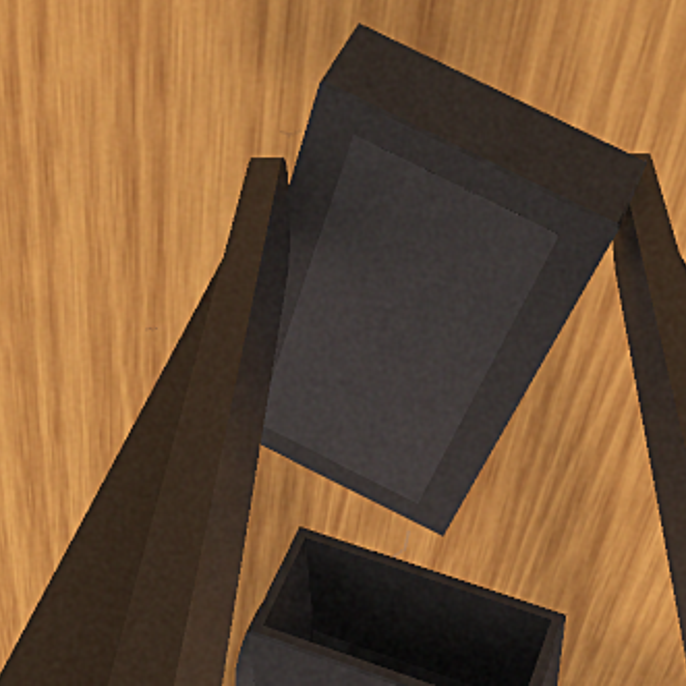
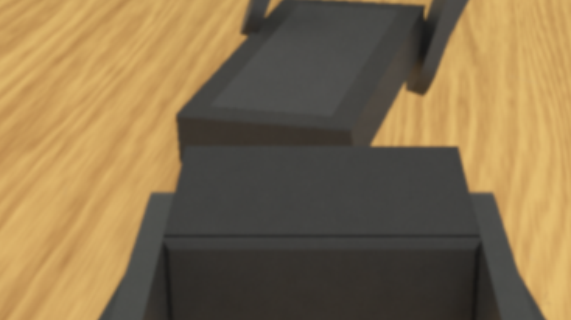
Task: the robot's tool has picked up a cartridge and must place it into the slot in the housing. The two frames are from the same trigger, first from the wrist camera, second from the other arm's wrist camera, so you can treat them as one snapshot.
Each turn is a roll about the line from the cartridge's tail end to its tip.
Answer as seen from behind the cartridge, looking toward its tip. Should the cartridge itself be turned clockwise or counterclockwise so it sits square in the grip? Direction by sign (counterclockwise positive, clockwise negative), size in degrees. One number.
+23
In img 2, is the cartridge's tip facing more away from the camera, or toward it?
toward
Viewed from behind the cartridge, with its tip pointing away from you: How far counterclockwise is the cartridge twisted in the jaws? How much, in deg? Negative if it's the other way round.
-23
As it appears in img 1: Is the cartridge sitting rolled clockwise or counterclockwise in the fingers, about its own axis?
clockwise
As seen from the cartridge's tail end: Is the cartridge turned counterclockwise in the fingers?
no
